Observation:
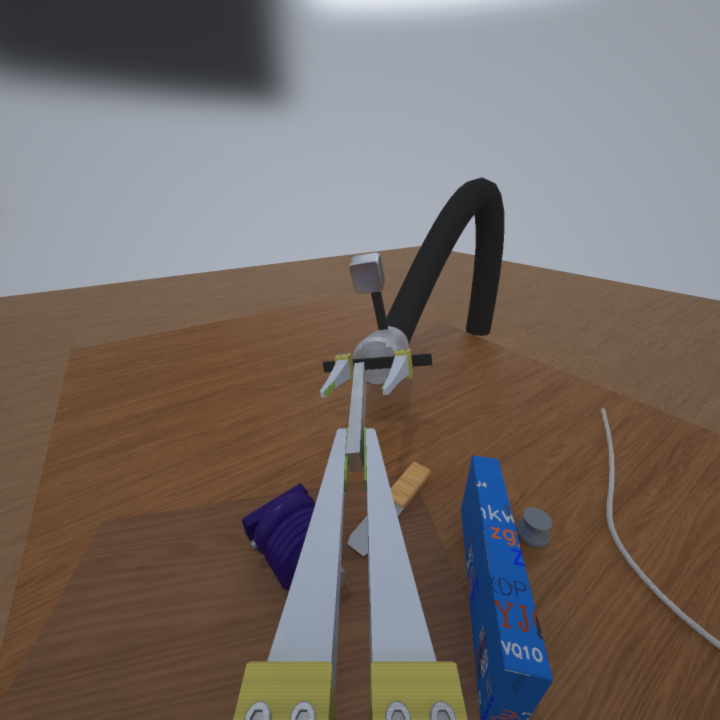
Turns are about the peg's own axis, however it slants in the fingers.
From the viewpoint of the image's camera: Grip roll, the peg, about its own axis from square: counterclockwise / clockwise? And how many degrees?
Counterclockwise, 9 degrees
